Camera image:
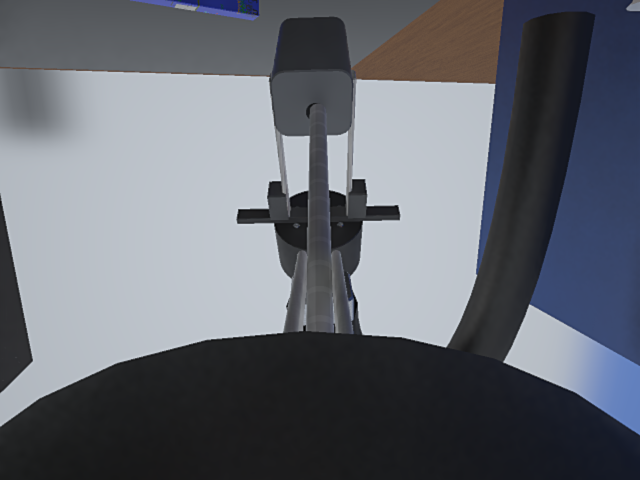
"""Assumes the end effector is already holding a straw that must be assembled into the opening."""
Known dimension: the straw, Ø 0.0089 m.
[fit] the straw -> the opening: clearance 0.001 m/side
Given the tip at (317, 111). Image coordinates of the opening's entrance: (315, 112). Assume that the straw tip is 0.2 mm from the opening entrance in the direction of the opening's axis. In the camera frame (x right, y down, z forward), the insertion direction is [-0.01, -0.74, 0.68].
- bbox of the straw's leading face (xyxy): [309, 103, 326, 118]
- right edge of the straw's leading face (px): (326, 111)
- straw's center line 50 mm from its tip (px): (318, 168)
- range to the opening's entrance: 22.6 cm
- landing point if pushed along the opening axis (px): (317, 111)
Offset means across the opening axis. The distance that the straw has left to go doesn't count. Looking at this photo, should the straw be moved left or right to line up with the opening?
It should be moved left.
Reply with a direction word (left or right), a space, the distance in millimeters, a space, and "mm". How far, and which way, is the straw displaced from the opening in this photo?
right 1.2 mm
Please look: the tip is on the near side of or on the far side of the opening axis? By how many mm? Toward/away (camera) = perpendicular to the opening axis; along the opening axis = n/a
near side, 0.8 mm
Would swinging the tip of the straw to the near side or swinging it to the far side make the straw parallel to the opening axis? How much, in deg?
far side, 1 deg
